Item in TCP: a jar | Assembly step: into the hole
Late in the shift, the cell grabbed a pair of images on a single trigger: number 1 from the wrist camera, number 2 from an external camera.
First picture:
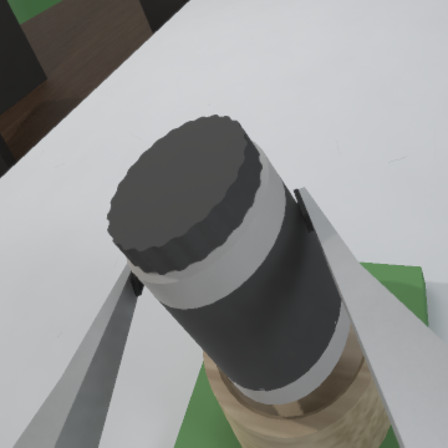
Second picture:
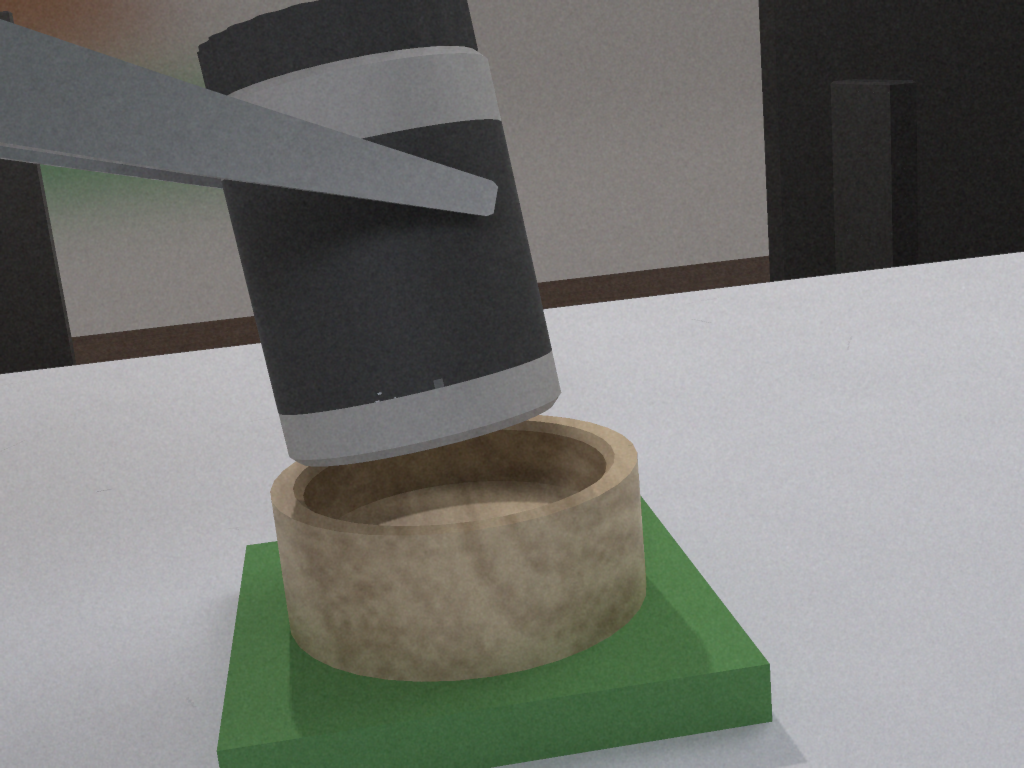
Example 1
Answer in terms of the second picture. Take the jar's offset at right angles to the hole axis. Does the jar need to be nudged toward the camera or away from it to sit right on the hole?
Away from it
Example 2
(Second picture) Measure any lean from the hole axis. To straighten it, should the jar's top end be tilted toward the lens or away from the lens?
Toward the lens, 9 degrees.
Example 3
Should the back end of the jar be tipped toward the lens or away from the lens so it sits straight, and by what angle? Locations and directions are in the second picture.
Toward the lens, 9°
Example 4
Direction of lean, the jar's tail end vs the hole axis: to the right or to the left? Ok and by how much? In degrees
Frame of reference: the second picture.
left, 7°
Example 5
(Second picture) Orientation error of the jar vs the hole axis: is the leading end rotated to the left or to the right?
right
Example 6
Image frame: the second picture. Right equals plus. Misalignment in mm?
-5 mm
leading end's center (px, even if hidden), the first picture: [284, 315]
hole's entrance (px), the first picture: [288, 318]
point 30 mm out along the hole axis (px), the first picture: [269, 270]
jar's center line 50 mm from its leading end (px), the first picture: [229, 242]
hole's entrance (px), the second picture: [454, 466]
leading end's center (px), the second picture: [427, 430]
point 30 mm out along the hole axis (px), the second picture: [440, 337]
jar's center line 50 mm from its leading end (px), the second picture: [375, 209]
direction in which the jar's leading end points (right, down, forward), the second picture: [0.22, 0.97, 0.11]
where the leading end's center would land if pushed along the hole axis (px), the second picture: [432, 472]
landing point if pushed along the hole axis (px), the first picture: [291, 331]
